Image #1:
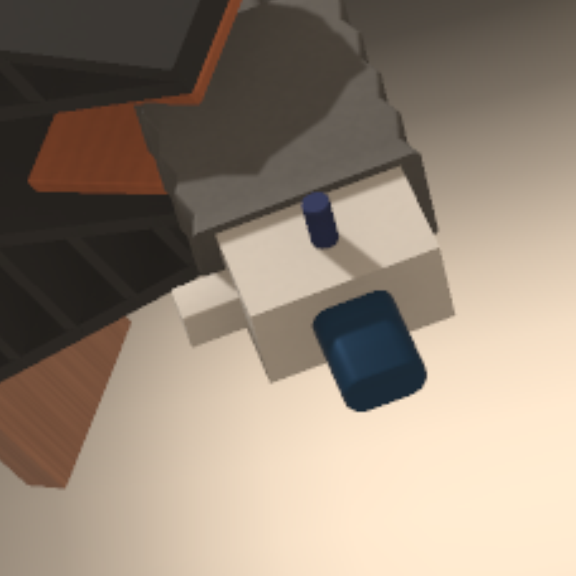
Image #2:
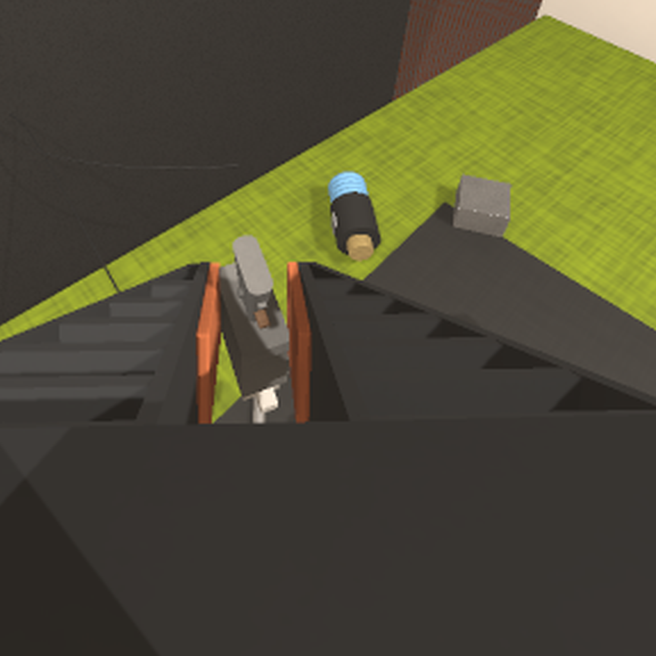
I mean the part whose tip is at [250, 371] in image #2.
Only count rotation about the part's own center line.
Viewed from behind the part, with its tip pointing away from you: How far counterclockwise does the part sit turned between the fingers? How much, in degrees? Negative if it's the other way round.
18.6
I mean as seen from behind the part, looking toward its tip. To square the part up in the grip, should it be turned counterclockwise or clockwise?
Clockwise
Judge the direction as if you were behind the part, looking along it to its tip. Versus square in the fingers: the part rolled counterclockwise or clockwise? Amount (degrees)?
18.6° counterclockwise
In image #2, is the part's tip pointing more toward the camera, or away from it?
Away
